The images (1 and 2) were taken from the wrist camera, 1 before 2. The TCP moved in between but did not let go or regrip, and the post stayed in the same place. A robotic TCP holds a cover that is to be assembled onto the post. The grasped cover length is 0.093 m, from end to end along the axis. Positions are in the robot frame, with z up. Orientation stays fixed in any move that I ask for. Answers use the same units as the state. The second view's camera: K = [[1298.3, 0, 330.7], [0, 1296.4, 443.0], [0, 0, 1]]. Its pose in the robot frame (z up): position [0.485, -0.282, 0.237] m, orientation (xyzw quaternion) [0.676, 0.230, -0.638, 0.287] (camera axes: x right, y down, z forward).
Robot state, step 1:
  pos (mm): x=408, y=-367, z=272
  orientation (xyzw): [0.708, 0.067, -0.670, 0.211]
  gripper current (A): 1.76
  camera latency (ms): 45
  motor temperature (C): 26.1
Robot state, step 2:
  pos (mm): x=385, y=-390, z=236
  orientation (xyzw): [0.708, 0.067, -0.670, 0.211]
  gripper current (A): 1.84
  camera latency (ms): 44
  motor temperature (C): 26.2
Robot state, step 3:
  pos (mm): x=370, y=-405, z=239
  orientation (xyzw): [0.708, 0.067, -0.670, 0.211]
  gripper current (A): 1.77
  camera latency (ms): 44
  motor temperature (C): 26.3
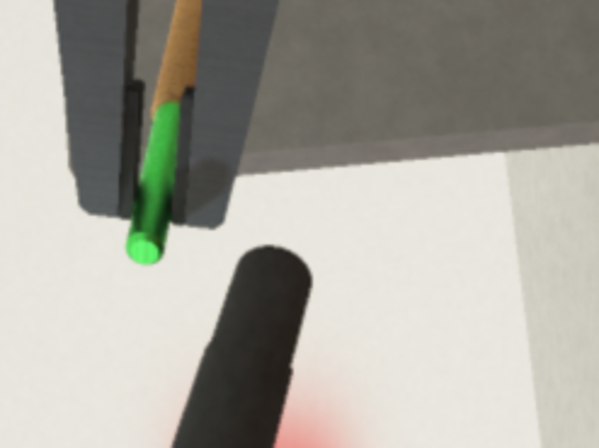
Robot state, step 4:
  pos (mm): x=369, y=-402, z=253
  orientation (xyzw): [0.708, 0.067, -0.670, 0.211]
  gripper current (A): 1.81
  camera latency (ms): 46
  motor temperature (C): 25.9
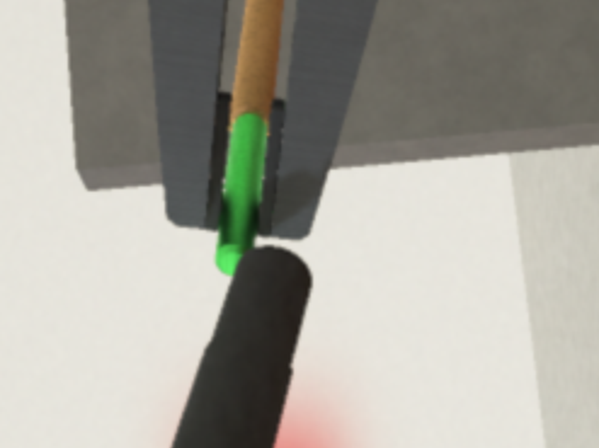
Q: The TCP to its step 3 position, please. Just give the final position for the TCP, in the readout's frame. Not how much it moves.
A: x=370, y=-405, z=239
